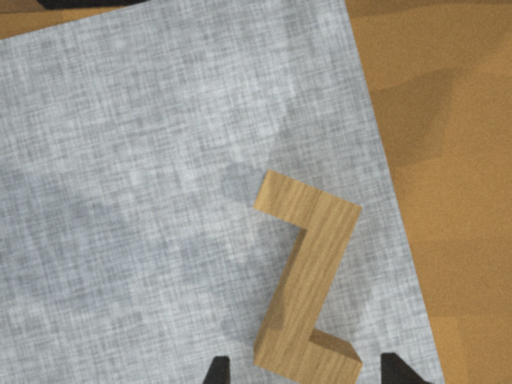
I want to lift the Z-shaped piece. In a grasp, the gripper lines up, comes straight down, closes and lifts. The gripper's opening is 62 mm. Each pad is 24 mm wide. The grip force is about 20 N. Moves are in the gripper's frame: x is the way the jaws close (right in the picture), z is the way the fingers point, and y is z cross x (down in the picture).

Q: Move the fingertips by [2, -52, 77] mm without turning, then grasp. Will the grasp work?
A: No

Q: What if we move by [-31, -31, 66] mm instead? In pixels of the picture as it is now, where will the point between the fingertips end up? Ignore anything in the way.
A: [236, 274]

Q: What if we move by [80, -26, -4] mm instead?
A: [505, 318]

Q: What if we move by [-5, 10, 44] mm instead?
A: [286, 359]

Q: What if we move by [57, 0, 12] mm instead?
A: [429, 366]

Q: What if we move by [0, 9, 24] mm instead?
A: [299, 377]
